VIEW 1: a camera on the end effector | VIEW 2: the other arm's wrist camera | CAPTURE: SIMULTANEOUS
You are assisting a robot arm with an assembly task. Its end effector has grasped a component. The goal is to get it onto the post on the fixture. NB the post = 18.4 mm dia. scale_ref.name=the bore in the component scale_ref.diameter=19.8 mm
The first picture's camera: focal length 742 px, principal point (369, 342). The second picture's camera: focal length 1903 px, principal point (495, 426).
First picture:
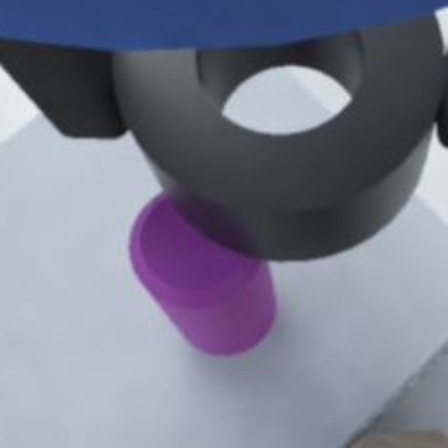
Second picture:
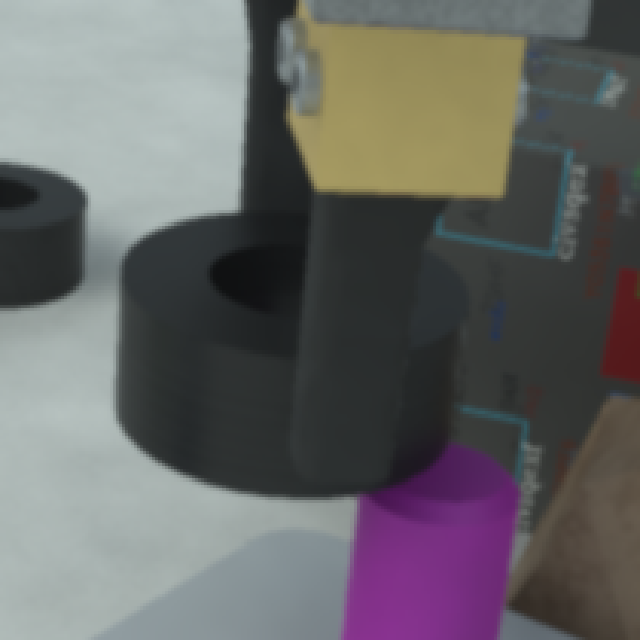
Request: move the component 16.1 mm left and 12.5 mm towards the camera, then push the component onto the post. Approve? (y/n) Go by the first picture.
Yes. It's already straight, so go ahead.
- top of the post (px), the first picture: (194, 239)
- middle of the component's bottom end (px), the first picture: (290, 129)
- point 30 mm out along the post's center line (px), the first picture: (143, 127)
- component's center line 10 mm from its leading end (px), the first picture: (284, 90)
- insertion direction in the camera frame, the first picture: [-0.07, 0.22, 0.97]
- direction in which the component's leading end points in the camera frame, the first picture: [-0.03, 0.22, 0.97]
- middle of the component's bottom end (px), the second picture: (284, 413)
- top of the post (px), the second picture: (442, 470)
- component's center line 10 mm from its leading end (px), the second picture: (292, 336)
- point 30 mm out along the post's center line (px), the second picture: (476, 222)
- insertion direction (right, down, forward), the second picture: [-0.13, 0.89, 0.44]
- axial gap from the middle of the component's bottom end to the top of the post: 0.8 mm
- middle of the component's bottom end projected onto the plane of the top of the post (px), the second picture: (284, 419)
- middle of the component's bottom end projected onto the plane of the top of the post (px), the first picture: (290, 132)
